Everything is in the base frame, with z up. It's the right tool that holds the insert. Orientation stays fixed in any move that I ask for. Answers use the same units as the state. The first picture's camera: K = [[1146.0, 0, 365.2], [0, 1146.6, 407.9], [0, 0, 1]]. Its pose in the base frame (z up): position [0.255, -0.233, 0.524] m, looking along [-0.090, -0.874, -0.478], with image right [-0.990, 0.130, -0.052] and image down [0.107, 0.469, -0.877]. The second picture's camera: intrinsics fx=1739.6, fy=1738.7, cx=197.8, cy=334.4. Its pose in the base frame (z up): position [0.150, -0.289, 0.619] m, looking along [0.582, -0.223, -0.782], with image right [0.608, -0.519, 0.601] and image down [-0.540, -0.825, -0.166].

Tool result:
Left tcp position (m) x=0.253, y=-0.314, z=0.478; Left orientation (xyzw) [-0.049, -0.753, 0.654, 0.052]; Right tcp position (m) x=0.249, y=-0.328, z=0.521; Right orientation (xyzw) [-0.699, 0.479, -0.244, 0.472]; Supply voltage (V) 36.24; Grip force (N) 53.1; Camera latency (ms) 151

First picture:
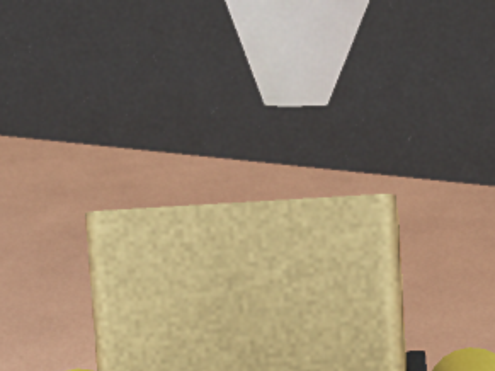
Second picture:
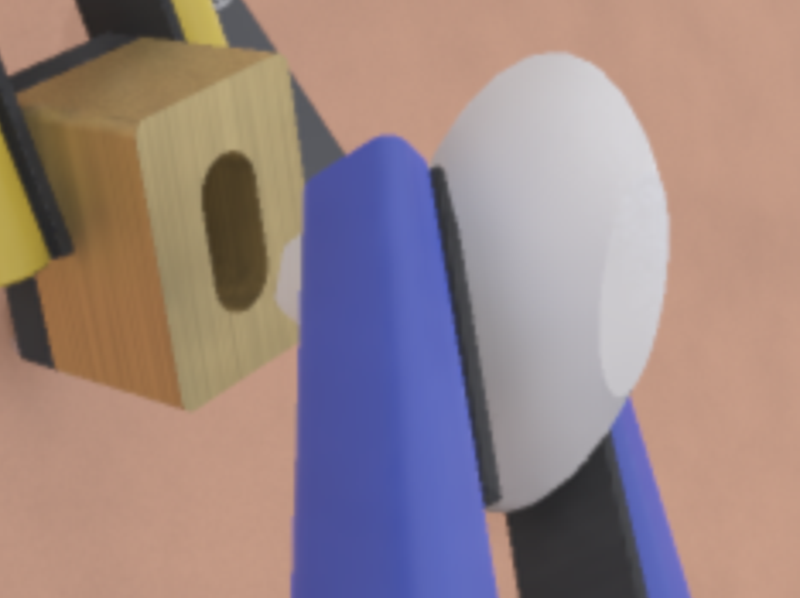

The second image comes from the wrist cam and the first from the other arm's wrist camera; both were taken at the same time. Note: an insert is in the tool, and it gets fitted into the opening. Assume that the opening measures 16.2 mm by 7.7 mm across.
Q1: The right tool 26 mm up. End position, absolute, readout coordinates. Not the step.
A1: x=0.249, y=-0.328, z=0.547

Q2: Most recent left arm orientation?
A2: [-0.049, -0.753, 0.654, 0.052]
